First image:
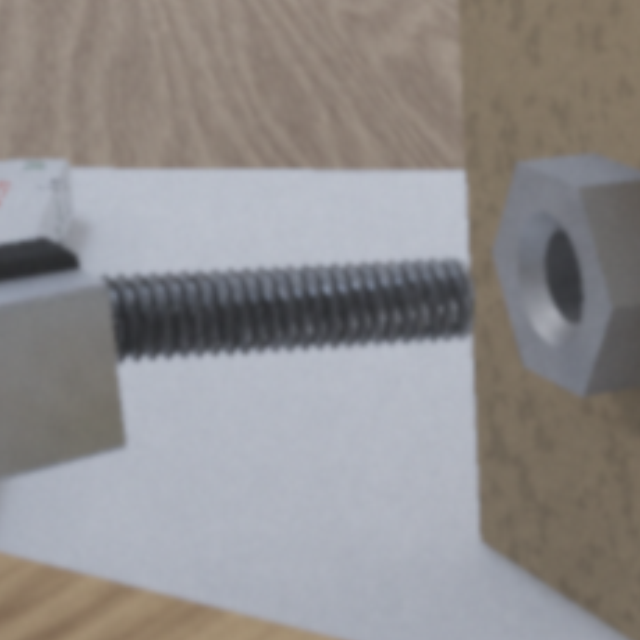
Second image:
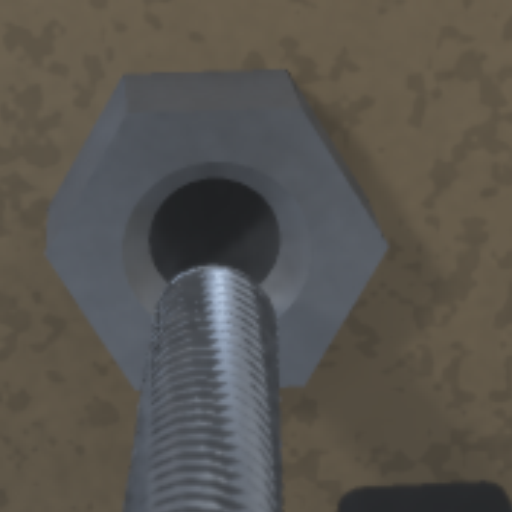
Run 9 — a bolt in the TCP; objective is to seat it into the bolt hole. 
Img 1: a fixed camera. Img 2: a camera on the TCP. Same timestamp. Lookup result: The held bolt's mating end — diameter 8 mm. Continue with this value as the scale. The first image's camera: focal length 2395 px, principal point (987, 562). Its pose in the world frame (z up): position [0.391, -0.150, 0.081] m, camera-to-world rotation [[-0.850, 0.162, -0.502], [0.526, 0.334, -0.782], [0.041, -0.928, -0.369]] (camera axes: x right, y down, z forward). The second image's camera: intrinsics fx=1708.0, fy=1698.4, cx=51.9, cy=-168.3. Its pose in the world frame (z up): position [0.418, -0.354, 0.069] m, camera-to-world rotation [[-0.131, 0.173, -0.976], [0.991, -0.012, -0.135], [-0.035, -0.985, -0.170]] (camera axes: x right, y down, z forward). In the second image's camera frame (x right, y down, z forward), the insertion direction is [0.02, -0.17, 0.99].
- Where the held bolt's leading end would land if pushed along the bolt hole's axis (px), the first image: (545, 286)
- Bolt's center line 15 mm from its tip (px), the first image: (302, 308)
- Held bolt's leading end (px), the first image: (461, 298)

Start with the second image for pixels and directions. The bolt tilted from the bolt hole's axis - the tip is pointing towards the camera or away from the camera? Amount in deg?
4° away

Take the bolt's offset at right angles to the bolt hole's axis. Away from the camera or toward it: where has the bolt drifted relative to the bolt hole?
Away from it

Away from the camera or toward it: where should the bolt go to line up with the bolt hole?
Toward it
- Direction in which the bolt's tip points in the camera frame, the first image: [0.84, -0.11, 0.53]
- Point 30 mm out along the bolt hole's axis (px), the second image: (262, 493)
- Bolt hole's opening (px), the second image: (216, 251)
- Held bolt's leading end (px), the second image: (214, 321)
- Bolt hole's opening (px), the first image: (549, 279)

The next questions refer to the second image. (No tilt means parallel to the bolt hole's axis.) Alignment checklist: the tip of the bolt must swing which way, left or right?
left
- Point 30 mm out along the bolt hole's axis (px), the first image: (245, 323)
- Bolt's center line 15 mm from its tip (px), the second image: (208, 431)

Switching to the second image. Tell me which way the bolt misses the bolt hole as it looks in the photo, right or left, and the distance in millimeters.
Left, 0.9 millimeters

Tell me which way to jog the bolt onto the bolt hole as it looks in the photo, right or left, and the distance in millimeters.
Right, 0.9 millimeters
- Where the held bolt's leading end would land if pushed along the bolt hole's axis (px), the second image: (205, 263)
